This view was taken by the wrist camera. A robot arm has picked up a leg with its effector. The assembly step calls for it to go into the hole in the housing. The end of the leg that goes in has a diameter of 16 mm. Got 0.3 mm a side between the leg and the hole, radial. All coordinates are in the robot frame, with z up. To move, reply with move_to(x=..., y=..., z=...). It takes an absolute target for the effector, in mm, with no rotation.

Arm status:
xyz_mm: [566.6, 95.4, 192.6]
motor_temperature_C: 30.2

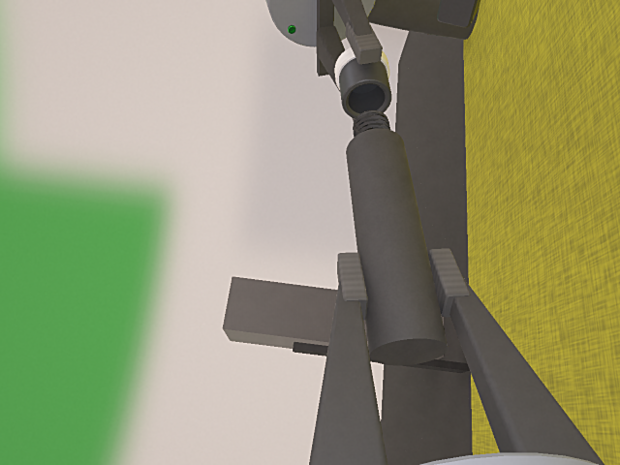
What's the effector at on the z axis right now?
192.6
